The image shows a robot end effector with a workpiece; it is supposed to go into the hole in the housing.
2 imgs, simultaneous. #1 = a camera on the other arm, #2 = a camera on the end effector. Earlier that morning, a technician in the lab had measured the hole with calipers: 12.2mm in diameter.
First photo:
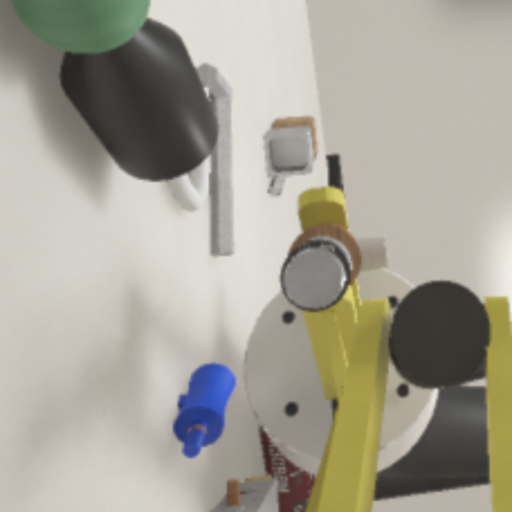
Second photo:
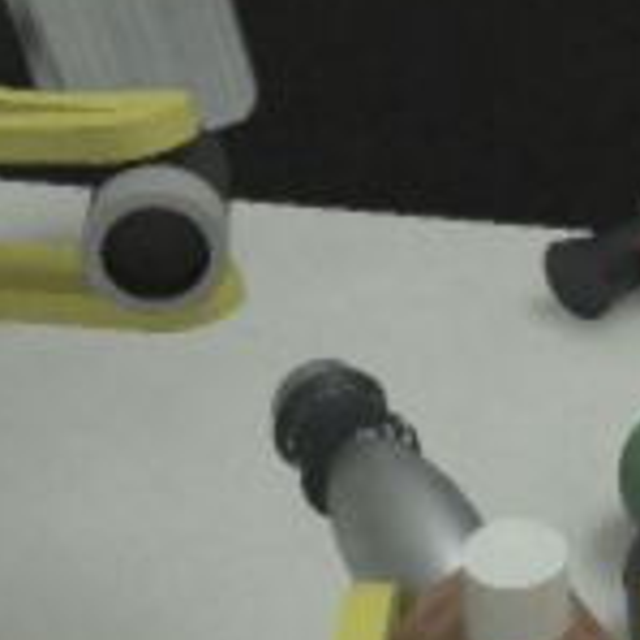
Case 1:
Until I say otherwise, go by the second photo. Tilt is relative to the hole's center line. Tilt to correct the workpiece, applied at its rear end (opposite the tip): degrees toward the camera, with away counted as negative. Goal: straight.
-1.6°

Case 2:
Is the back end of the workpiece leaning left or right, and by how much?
Right, 15.4°

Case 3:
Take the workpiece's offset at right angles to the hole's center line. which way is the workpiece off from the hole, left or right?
right

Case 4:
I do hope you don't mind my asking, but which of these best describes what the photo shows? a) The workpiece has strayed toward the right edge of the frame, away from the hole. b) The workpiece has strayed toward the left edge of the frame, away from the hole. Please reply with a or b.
a

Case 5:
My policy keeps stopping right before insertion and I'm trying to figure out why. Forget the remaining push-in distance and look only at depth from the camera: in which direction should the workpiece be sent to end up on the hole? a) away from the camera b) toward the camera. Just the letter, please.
b

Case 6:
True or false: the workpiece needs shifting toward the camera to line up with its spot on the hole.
True
